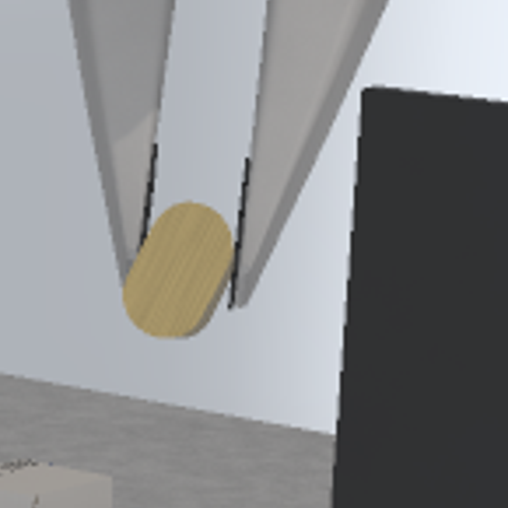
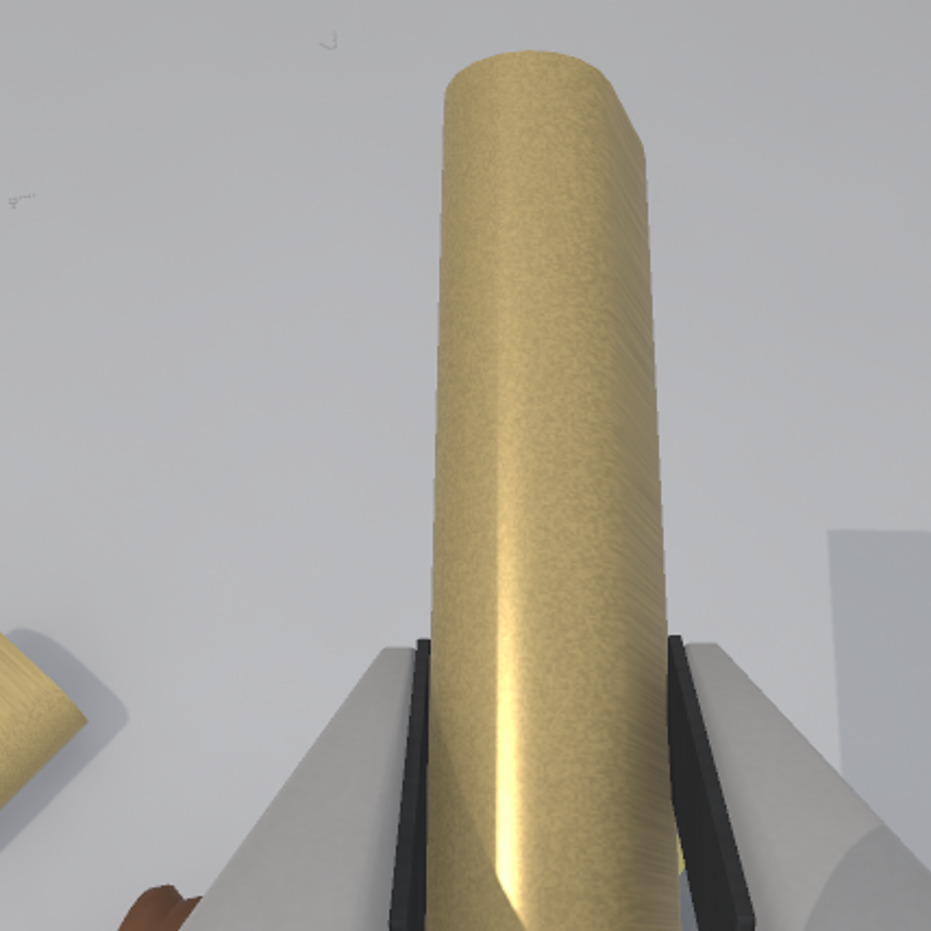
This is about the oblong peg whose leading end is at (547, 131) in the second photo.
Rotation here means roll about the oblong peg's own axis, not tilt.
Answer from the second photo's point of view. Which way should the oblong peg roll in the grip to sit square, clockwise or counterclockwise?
Clockwise

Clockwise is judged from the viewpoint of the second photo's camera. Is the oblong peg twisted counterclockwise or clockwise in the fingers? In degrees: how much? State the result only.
Counterclockwise, 20°

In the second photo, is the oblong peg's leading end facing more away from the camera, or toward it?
Away

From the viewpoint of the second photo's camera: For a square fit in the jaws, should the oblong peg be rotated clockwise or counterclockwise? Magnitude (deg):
Clockwise, 20°

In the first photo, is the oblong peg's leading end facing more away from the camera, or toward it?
Toward
